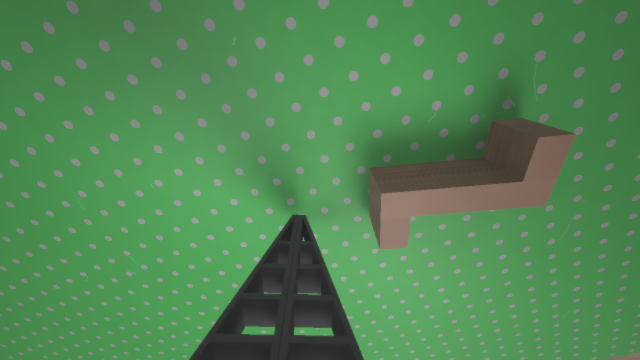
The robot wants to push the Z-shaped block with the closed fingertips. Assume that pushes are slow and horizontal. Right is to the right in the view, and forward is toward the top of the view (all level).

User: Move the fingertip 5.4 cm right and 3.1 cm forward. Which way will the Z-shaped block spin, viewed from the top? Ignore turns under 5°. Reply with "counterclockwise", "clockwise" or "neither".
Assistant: clockwise

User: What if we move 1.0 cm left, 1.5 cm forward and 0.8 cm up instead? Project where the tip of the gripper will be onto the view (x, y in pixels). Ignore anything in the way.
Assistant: (276, 210)

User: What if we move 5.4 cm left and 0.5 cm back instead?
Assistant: (208, 230)

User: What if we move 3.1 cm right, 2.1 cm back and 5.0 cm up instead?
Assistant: (364, 339)

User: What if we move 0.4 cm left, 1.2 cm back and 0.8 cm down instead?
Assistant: (294, 231)

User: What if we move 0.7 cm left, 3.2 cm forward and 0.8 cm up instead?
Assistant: (281, 181)

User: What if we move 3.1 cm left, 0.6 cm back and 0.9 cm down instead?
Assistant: (251, 222)
